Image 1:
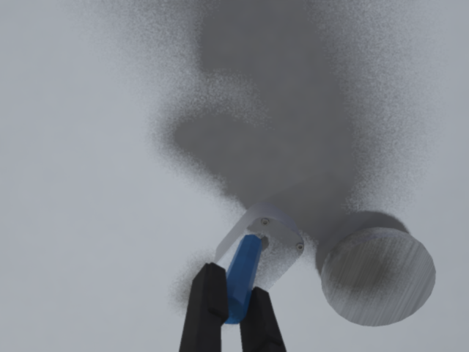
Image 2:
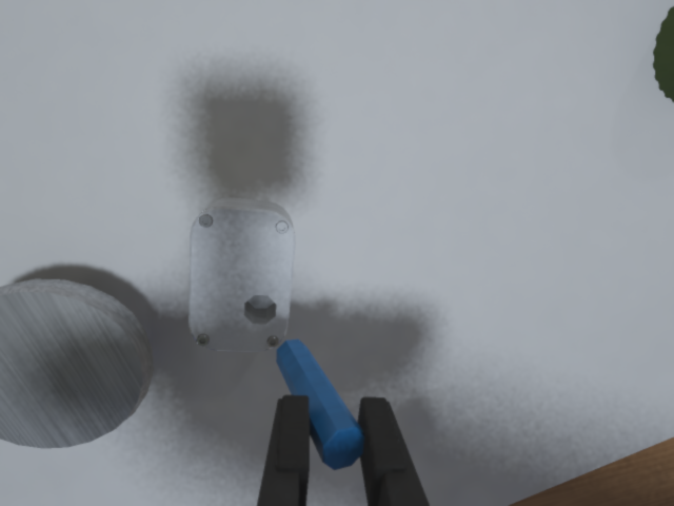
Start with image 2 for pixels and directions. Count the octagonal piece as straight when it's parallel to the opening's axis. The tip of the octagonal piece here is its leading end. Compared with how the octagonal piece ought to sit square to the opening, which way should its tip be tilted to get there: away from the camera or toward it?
Toward it
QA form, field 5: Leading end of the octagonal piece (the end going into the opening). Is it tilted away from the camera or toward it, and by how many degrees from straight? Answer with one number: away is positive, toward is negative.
4°
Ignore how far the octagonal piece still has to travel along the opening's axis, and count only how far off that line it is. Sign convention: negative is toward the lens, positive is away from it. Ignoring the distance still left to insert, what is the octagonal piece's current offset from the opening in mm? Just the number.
6.9
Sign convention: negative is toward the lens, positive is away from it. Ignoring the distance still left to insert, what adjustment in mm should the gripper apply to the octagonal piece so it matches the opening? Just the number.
-6.9
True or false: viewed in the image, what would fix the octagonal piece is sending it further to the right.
False
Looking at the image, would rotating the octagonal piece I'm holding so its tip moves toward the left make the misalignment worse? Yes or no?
Yes
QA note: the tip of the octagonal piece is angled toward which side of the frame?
Left
